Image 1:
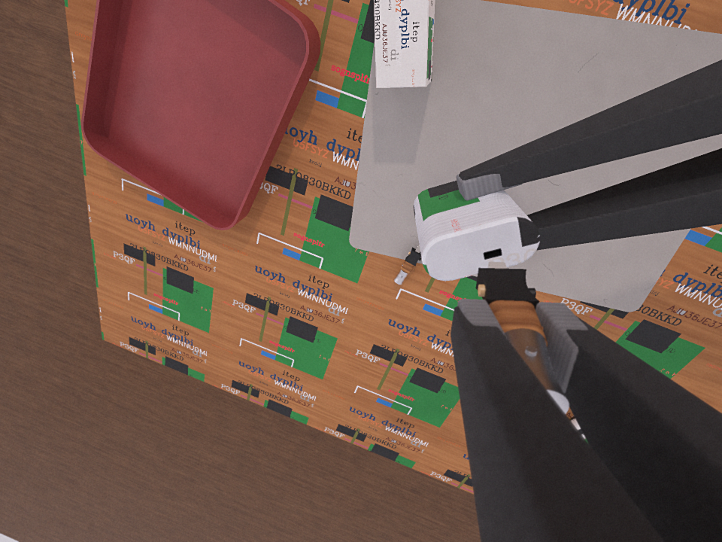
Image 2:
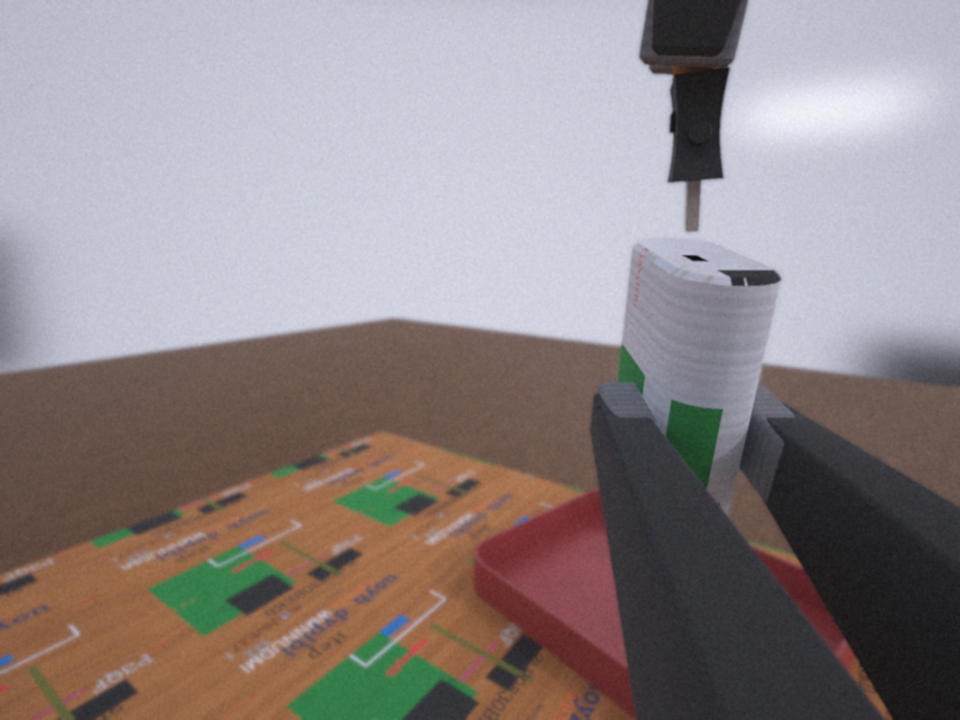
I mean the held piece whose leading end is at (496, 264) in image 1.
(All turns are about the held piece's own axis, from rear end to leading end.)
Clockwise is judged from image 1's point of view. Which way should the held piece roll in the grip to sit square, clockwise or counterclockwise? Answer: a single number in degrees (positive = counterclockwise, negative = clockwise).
-5
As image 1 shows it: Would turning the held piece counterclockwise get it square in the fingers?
No
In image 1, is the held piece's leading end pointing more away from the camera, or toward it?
Away
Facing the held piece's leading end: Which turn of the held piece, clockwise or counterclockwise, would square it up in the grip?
Counterclockwise
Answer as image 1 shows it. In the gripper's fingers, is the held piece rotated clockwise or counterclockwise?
Counterclockwise
